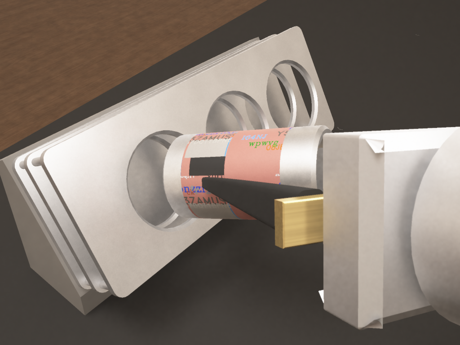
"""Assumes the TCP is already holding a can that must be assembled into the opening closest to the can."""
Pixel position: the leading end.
(184, 176)
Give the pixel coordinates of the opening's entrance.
(171, 180)
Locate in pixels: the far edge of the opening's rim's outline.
(207, 177)
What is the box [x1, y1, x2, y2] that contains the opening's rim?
[129, 133, 207, 228]
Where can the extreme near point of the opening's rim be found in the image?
(129, 184)
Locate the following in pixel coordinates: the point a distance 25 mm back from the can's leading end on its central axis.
(220, 175)
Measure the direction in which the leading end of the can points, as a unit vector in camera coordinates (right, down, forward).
[-0.89, 0.02, 0.46]
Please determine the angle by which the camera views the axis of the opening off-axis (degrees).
36
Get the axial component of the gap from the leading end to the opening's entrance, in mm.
14.4
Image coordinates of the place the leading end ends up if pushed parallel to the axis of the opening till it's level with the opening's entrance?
(171, 177)
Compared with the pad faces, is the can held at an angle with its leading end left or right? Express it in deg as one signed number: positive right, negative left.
-37
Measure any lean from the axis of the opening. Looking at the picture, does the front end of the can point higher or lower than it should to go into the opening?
higher
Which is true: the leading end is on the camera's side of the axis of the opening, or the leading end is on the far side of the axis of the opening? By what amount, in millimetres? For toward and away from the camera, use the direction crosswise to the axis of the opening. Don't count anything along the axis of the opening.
0.4 mm to the far side
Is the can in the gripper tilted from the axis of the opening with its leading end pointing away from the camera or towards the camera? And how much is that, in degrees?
20° towards
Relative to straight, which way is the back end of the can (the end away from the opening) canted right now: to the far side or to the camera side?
Far side
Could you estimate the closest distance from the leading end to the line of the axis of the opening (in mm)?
1.9
